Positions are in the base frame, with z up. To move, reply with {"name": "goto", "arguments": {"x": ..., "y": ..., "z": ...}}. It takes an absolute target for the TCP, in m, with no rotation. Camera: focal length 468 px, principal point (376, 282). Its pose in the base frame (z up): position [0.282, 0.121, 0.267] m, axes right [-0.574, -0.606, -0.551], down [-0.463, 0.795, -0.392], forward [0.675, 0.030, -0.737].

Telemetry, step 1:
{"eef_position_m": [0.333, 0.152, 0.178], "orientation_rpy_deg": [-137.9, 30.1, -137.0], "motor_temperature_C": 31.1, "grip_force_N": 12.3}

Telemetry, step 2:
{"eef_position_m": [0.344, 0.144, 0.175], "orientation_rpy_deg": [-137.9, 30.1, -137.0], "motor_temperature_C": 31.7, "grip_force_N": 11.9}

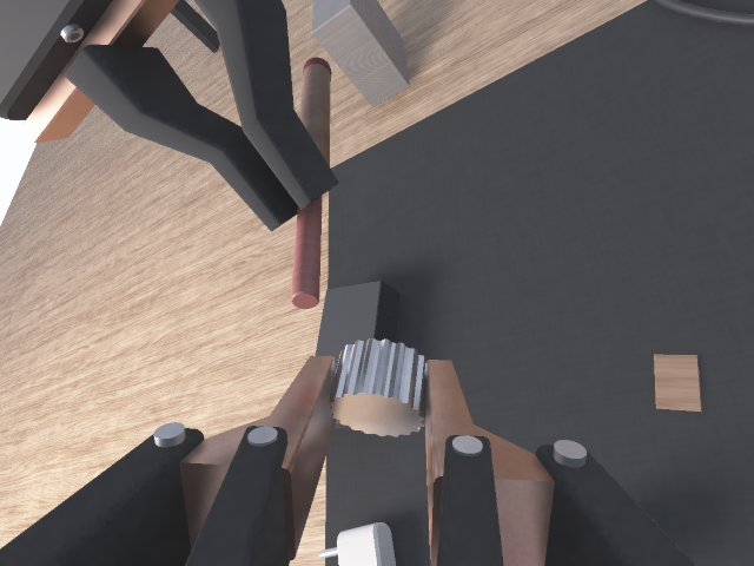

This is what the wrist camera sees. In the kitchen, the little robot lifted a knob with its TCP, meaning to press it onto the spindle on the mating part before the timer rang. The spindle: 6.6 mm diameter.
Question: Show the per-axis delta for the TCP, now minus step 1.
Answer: [0.011, -0.008, -0.003]

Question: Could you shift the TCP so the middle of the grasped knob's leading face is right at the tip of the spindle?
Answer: {"name": "goto", "arguments": {"x": 0.358, "y": 0.143, "z": 0.195}}

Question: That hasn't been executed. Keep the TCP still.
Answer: {"name": "goto", "arguments": {"x": 0.344, "y": 0.144, "z": 0.175}}
